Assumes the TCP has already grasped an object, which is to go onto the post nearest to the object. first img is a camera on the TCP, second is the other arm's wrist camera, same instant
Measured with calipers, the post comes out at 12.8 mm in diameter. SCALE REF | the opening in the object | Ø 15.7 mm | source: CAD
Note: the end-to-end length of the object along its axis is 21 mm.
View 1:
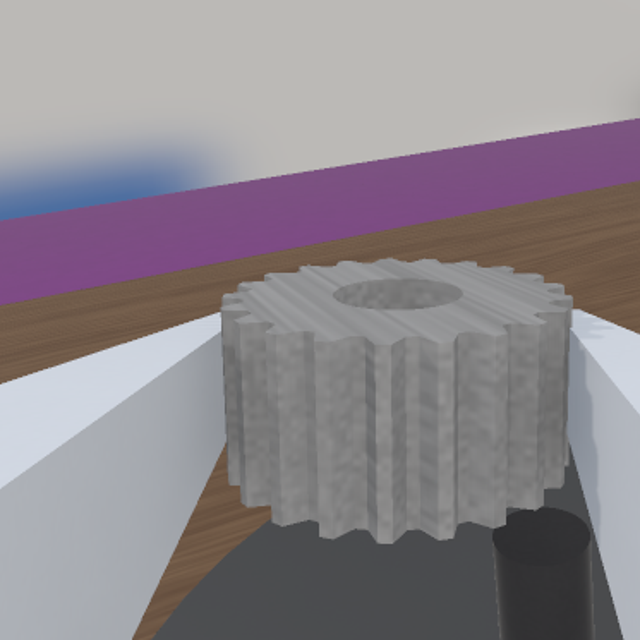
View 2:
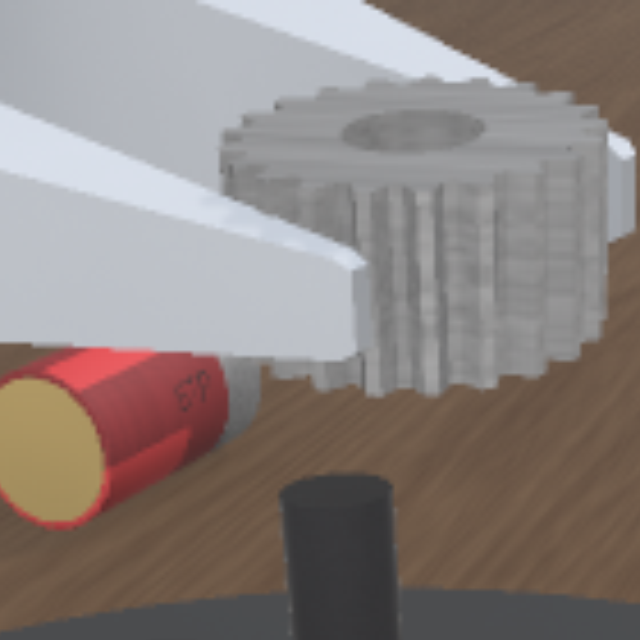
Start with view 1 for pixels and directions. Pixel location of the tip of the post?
[541, 535]
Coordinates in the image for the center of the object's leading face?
[399, 456]
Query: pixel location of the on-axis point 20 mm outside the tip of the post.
[532, 395]
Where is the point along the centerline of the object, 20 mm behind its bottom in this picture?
[398, 300]
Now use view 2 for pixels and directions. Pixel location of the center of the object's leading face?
[420, 324]
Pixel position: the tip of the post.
[335, 490]
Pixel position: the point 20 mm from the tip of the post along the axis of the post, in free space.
[321, 304]
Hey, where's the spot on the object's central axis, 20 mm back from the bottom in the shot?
[413, 139]
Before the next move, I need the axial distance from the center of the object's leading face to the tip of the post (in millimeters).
14.1 mm
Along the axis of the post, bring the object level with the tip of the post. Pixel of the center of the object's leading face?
[427, 448]
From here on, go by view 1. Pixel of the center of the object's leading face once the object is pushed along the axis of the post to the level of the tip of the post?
[409, 553]
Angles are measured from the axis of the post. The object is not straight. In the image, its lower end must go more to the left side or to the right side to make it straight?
right
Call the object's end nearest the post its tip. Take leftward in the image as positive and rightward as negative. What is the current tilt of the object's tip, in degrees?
5°
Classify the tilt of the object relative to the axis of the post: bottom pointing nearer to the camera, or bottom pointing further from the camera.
nearer
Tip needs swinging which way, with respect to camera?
Away from the camera.
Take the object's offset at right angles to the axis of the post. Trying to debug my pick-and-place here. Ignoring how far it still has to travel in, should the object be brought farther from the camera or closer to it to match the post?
Farther
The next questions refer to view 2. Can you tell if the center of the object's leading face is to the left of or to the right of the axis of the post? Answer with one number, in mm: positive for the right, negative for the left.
10.8
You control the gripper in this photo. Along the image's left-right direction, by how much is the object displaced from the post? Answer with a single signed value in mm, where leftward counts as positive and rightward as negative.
-10.8 mm
